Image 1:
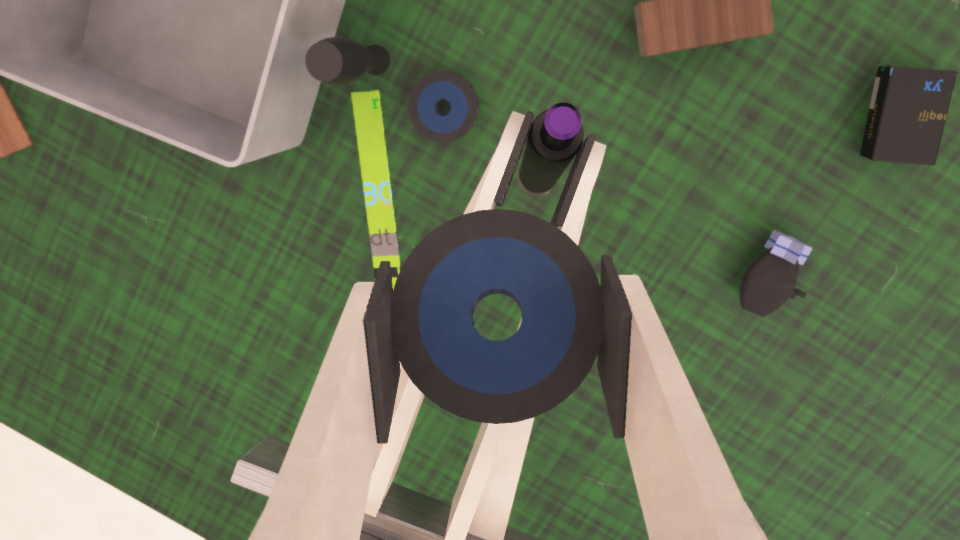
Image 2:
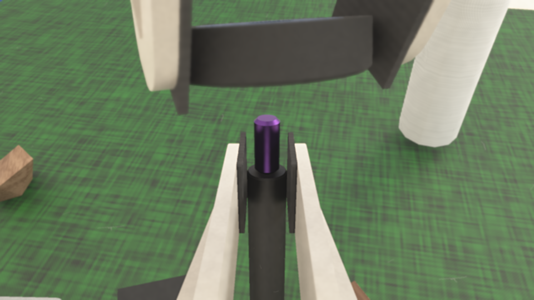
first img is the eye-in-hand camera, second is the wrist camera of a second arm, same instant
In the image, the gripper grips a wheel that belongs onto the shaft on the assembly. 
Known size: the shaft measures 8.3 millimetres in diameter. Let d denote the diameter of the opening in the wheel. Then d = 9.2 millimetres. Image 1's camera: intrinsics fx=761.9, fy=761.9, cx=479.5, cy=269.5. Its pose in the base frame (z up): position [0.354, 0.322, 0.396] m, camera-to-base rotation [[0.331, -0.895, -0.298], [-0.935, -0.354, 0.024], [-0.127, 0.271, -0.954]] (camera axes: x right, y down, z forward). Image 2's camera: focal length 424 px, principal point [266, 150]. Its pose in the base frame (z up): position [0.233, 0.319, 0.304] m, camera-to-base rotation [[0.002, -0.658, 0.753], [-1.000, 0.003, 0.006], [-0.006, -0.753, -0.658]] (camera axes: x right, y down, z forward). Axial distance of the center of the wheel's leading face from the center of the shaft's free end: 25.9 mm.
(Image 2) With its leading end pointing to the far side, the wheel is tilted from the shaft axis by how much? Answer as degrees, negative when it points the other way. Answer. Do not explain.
-6.7

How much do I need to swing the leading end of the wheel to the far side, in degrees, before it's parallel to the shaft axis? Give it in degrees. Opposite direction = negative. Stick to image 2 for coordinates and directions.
6.7

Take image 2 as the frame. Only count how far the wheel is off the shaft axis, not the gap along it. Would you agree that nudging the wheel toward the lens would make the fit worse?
Yes

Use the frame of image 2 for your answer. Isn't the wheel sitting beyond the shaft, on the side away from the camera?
No

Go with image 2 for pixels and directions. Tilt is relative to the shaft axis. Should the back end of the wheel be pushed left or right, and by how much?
Right, 3.5°

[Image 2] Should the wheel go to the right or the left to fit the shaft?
It should go to the left.

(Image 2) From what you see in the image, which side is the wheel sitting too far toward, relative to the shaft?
The right
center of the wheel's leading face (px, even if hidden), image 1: [497, 317]
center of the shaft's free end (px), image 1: [563, 120]
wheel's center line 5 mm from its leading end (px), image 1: [497, 316]
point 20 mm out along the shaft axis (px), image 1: [572, 100]
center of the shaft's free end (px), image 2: [267, 117]
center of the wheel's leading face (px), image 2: [272, 71]
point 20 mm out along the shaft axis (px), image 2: [267, 54]
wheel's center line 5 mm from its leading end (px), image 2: [270, 45]
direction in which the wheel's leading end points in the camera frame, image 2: [0.06, 0.95, 0.30]
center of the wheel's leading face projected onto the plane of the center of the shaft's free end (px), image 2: [271, 187]
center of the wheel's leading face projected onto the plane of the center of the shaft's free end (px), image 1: [497, 310]
